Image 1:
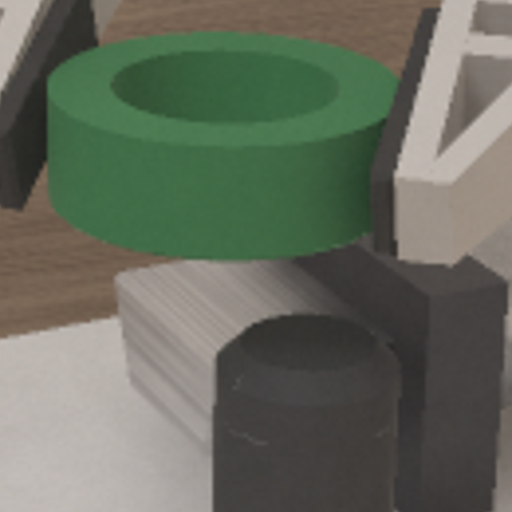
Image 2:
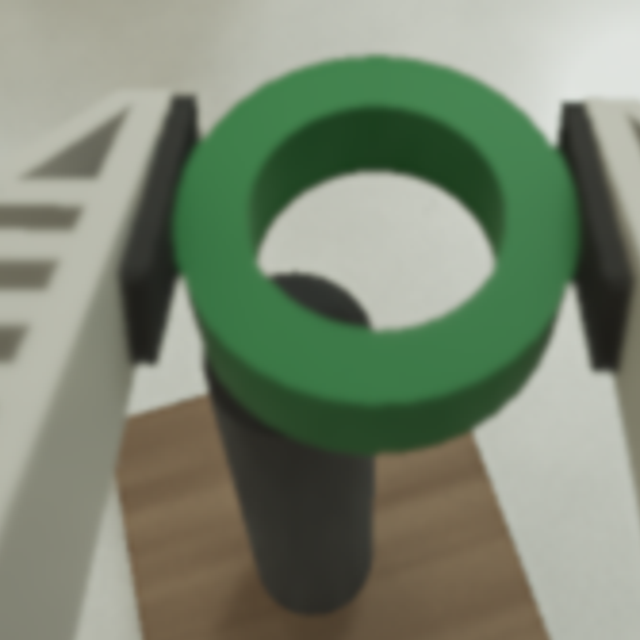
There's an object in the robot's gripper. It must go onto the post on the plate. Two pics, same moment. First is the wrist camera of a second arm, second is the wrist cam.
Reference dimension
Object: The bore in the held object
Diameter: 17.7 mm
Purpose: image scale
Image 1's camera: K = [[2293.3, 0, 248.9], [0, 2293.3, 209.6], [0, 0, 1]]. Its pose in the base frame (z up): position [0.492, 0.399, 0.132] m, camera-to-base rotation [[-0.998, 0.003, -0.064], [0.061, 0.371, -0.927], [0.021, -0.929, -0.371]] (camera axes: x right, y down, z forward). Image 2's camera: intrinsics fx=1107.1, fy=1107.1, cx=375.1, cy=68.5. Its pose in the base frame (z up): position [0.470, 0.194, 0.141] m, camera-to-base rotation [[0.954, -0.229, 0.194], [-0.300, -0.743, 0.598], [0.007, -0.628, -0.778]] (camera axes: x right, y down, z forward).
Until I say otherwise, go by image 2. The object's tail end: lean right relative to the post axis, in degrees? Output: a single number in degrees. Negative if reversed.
0
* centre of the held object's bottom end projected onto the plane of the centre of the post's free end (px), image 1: (221, 329)
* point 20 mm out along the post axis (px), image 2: (272, 211)
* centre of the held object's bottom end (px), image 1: (223, 194)
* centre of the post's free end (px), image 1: (307, 341)
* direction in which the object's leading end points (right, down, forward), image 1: [-0.02, 0.93, 0.37]
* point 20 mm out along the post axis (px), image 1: (315, 103)
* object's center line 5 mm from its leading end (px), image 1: (224, 134)
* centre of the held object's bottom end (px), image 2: (375, 273)
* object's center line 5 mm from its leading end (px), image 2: (376, 239)
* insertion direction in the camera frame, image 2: [-0.01, 0.63, 0.78]
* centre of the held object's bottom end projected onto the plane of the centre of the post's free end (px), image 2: (374, 341)
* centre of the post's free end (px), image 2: (288, 339)
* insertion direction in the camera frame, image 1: [-0.02, 0.93, 0.37]
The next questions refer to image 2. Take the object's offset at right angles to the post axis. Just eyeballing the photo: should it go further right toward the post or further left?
It should go further left.
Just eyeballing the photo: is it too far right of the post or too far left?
It's too far right.
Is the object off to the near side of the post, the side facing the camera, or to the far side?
near
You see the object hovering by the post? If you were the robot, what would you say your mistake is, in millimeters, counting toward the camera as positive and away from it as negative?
+0.7 mm
